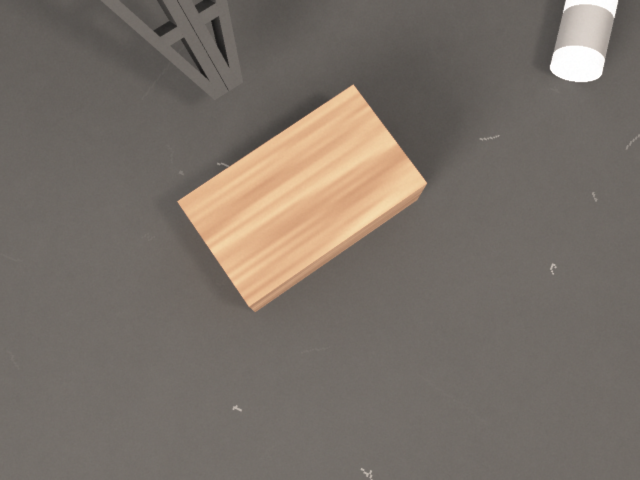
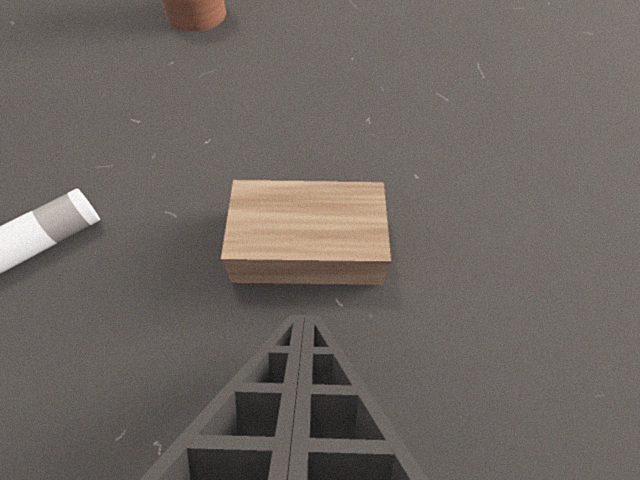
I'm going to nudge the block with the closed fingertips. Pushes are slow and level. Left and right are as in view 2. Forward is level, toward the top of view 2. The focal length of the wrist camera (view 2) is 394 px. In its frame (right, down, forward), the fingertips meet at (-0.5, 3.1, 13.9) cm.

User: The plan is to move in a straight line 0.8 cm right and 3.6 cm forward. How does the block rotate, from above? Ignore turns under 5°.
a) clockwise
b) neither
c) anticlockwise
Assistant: c

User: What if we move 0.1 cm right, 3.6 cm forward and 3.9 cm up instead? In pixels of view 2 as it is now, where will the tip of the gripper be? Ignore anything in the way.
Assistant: (308, 177)

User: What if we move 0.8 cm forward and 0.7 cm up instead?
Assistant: (304, 298)
